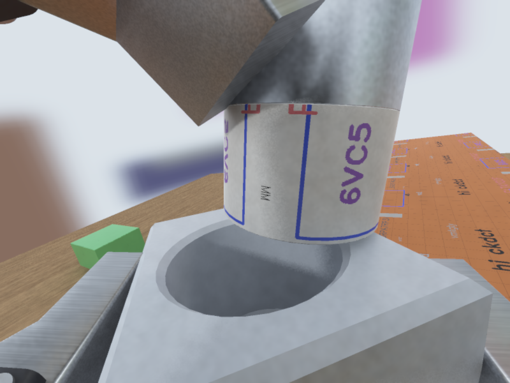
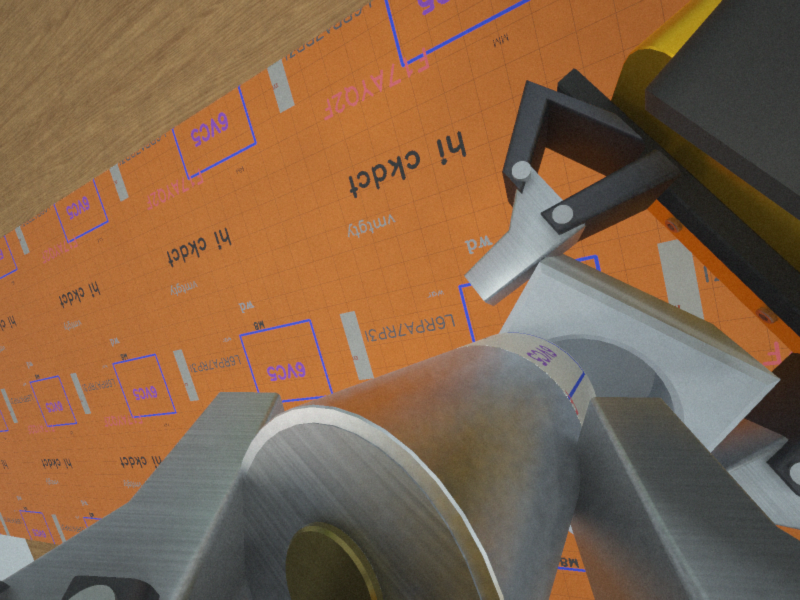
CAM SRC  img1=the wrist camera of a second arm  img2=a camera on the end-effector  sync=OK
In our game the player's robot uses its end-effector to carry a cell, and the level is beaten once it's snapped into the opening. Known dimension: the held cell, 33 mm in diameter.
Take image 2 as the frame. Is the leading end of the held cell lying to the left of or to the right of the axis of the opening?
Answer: left

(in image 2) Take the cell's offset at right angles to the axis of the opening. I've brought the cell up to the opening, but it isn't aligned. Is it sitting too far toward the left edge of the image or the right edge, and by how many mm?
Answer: The left edge, 14 mm

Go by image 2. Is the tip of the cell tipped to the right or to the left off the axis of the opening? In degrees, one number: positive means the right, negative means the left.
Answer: 7

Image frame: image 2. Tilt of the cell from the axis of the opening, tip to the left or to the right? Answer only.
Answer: right

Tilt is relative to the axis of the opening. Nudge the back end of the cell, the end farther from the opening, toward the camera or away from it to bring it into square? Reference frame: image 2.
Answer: Away from it
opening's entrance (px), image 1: [252, 246]
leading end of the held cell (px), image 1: [296, 210]
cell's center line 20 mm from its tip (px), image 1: [305, 118]
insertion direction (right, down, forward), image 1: [0.13, 0.96, 0.25]
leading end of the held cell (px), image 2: [518, 403]
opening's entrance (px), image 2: [583, 412]
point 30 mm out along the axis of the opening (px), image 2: [579, 500]
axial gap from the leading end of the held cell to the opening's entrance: 3 mm
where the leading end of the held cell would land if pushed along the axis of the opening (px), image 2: [520, 397]
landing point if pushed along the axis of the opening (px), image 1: [298, 223]
